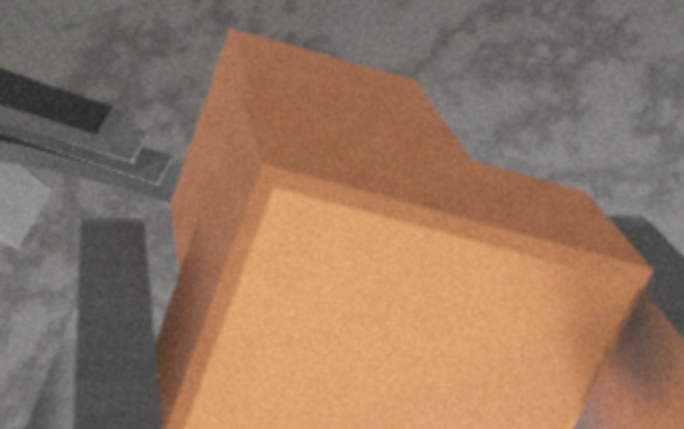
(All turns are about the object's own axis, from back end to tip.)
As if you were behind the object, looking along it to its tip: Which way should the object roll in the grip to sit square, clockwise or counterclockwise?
counterclockwise
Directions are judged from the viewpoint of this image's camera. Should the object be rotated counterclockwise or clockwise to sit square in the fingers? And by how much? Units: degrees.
counterclockwise, 16 deg
